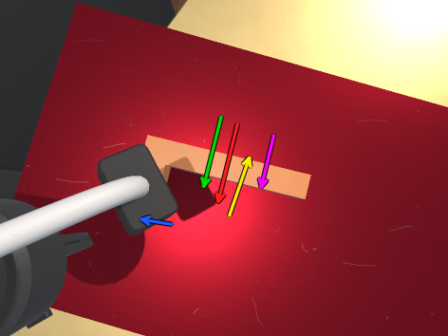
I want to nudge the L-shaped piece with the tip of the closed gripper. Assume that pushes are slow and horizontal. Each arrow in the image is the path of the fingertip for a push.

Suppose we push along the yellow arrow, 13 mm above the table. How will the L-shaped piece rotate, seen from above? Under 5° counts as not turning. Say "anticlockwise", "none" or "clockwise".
anticlockwise
